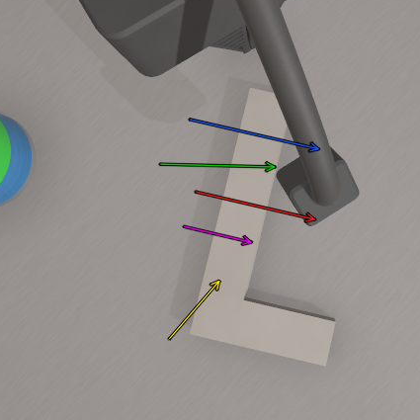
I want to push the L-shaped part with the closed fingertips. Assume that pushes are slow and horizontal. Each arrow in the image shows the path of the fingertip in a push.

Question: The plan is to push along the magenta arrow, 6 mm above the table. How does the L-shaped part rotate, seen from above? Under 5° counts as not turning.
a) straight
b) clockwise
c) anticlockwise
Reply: a
